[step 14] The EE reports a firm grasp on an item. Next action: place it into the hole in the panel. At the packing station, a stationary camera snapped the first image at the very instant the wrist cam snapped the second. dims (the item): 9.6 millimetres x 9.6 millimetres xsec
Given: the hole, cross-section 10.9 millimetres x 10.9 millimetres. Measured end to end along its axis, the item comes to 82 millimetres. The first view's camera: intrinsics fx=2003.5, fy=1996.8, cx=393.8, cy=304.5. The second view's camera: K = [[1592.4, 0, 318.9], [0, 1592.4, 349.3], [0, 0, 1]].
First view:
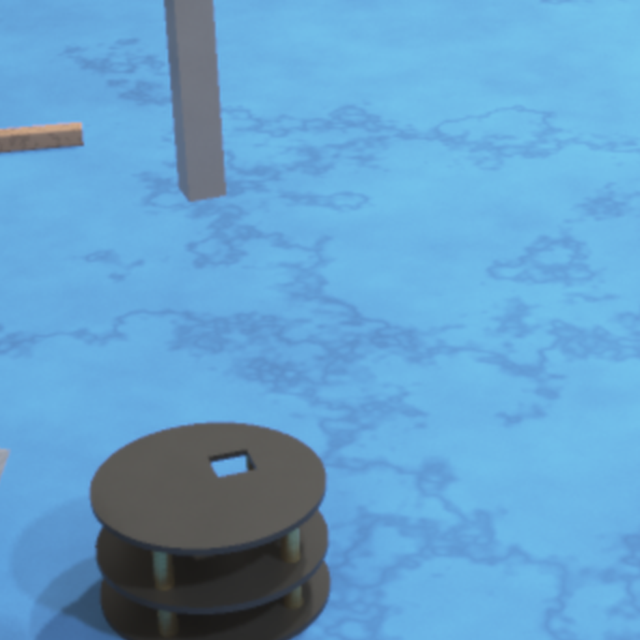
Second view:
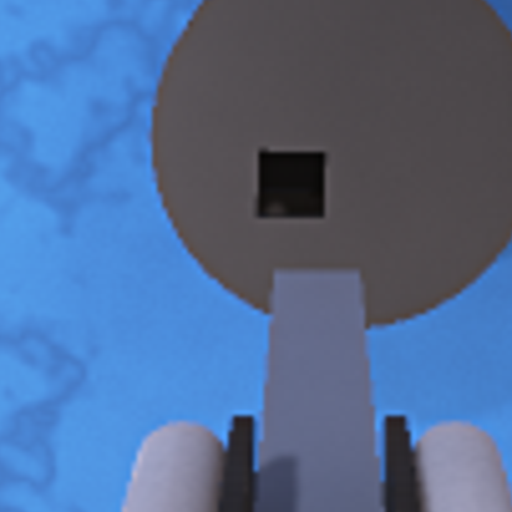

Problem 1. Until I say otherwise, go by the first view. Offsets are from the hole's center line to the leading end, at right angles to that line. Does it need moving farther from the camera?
Yes.
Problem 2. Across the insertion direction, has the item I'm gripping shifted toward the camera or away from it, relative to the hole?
It has shifted toward the camera.
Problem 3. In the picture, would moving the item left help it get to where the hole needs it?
No
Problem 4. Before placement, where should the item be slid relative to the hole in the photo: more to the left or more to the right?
It should be slid more to the right.
